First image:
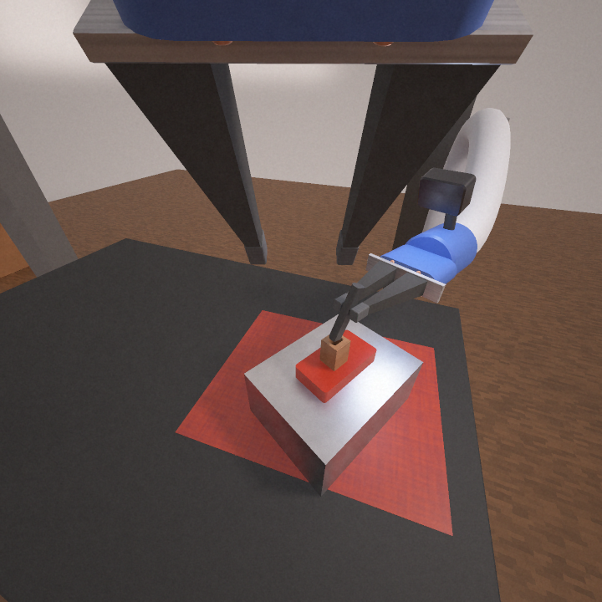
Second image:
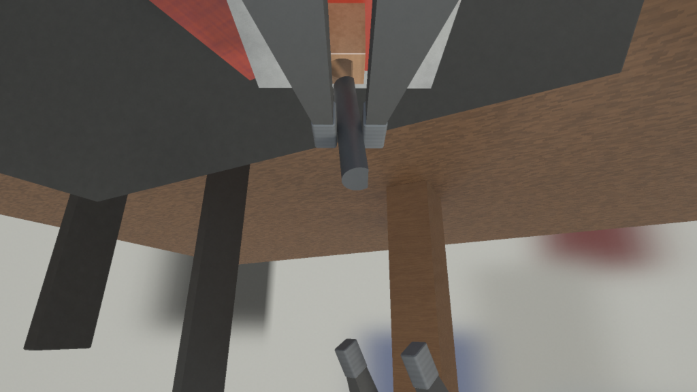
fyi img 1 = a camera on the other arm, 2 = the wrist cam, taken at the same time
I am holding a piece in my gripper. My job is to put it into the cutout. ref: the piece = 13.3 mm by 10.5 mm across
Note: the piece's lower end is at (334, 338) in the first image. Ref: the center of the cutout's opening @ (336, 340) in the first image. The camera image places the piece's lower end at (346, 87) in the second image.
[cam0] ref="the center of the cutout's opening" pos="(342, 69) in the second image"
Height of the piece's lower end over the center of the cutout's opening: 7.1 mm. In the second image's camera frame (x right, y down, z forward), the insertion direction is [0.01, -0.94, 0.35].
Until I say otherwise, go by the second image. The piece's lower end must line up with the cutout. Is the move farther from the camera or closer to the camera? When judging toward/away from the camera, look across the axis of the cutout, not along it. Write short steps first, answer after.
The second image: tip at (346, 87), cutout at (342, 69)
The first image: tip at (334, 338), cutout at (336, 340)
Let g be the gap along the axis, d the offset away from the second image's camera, and s the offset to the right in the second image
s ≈ 2.1 mm
In the second image it looks 8.5 mm out along the axis: 0.76 g + 0.65 d = 8.5
In the first image it looks 1.5 mm out along the axis: 0.72 g - 0.55 d - 0.43 s = 1.5
Solving: g = 7.0 mm, d = 4.8 mm
=> Closer
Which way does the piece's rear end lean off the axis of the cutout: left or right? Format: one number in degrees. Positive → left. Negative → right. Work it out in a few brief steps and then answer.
Tip at (346, 87)
50 mm back along its center line: (355, 157)
If it were straight, that would be at (345, 178)
The difference has a component of 9.2 px right
At about 2.3 px/mm, that's 9.2 / 2.3 = 4.0 mm
Its rear end leans asin(4.0 / 50) = 5° that way, so its tip points left
=> -5
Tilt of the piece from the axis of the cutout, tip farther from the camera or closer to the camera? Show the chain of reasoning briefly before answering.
If it were straight, the piece would be seen about 52° from end-on
It's seen about 34° from end-on
Its rear end leans 52 - 34 = 18° closer to the camera, so its tip points farther from the camera
=> Farther
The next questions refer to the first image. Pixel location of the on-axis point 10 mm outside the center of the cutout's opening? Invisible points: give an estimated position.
(336, 333)
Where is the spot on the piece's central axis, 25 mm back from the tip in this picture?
(343, 318)
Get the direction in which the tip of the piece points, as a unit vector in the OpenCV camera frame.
[-0.31, 0.85, 0.44]
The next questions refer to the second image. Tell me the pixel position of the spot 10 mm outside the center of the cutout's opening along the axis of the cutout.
(342, 86)
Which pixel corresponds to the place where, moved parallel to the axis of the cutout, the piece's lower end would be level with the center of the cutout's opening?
(346, 76)
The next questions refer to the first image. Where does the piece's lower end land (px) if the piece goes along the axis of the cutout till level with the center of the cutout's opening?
(334, 343)
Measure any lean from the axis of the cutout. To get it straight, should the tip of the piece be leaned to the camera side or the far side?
Lean it 12° to the far side.
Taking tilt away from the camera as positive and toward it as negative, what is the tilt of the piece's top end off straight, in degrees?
+12°
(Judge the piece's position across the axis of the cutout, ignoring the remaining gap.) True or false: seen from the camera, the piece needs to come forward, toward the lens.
False
